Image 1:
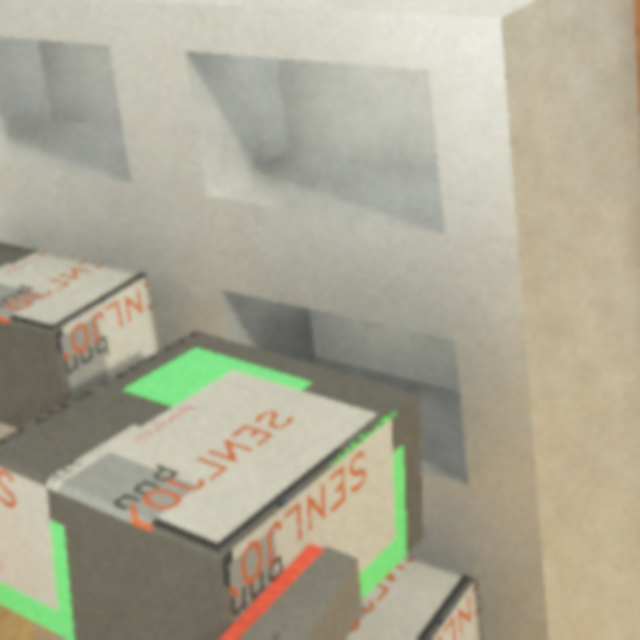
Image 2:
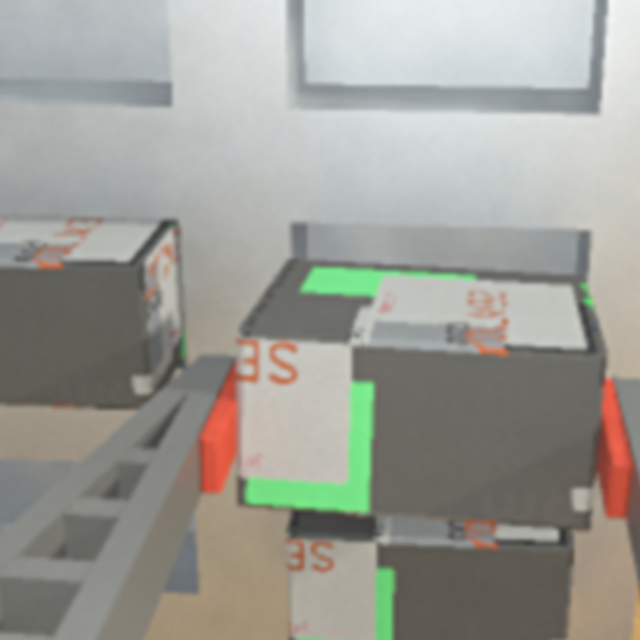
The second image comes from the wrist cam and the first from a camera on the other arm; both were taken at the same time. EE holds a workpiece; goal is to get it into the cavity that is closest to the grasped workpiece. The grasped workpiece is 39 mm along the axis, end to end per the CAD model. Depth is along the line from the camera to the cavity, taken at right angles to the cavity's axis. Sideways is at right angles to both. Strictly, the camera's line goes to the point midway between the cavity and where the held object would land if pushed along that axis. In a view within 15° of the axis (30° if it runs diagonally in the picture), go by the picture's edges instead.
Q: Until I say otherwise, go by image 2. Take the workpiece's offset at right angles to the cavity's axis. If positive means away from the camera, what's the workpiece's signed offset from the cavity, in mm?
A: +2.7 mm
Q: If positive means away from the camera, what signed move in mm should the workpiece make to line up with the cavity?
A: -2.7 mm
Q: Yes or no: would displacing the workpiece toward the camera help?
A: Yes
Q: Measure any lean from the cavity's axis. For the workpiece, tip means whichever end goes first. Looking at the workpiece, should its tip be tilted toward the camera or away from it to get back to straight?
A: toward
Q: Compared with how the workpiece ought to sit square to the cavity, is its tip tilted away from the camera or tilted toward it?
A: Away from the camera
